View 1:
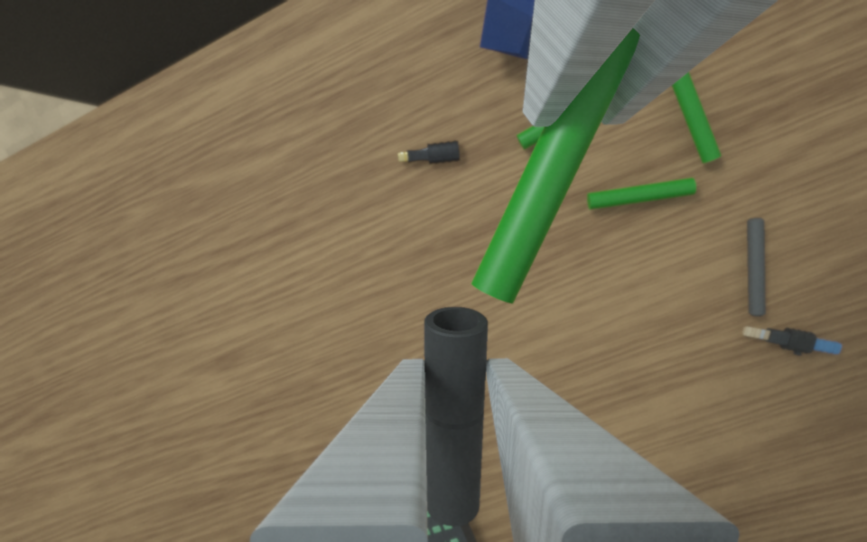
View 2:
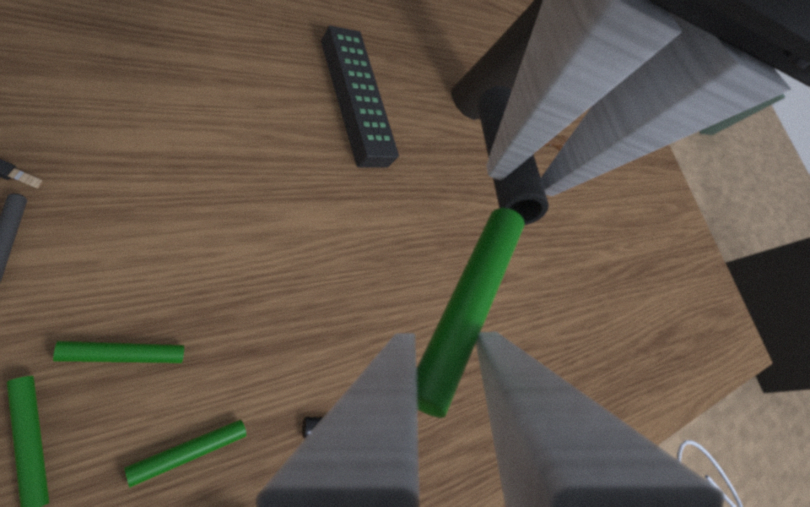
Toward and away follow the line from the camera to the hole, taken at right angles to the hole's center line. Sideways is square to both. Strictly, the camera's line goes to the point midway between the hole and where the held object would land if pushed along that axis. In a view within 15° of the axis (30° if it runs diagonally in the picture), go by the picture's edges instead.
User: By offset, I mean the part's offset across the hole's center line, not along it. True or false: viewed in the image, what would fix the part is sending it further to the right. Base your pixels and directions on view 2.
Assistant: True
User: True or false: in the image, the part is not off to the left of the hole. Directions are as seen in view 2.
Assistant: False
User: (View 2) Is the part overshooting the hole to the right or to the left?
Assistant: left
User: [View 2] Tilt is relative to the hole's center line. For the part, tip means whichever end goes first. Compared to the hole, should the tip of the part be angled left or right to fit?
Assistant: Left.
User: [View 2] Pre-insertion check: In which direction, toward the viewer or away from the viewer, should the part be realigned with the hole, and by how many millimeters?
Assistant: Away from the viewer, 5.3 mm
